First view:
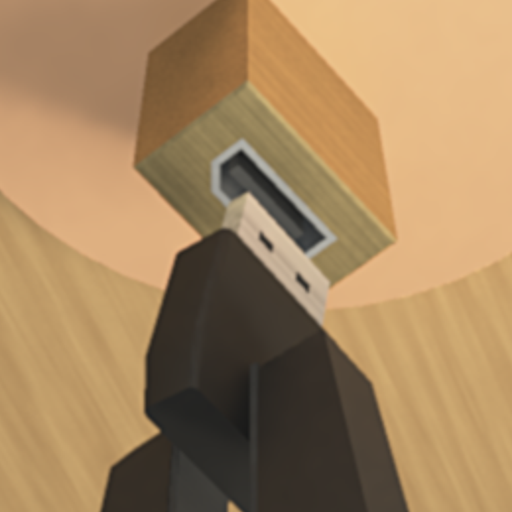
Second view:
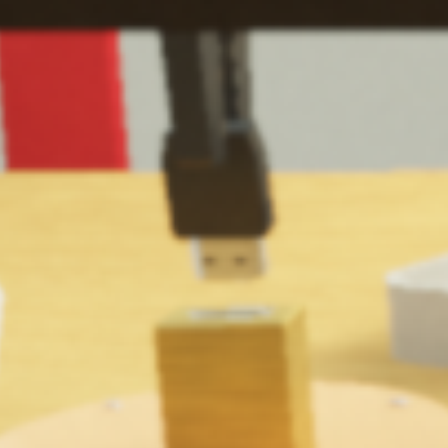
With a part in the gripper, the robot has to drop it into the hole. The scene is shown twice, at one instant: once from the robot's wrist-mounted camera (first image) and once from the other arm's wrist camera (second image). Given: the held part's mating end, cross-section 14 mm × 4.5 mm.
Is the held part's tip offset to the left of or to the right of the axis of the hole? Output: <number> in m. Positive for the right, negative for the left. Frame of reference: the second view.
0.001

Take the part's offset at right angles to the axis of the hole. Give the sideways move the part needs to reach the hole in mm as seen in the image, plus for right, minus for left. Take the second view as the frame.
-1 mm

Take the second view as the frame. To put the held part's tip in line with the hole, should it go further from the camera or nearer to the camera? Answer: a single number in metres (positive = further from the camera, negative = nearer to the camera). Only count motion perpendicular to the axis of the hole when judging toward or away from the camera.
0.000

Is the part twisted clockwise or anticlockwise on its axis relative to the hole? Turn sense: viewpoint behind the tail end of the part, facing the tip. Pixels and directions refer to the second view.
Clockwise

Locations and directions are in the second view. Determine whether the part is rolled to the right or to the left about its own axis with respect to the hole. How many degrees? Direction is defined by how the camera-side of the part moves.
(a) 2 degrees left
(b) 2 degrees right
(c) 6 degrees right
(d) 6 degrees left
a

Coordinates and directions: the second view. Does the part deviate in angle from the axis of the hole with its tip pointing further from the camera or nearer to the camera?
Further

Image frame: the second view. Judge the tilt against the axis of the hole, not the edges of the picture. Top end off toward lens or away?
toward
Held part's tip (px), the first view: (273, 245)
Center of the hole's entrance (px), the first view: (266, 206)
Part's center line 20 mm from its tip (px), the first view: (243, 377)
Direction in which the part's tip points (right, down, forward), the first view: [0.15, -0.52, 0.84]
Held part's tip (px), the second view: (230, 277)
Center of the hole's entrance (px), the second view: (229, 313)
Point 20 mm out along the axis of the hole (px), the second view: (220, 210)
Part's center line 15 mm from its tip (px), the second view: (220, 204)
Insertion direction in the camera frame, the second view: [0.09, 1.00, -0.03]
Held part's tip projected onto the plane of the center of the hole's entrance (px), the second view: (233, 313)
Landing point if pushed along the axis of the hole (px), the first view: (272, 211)
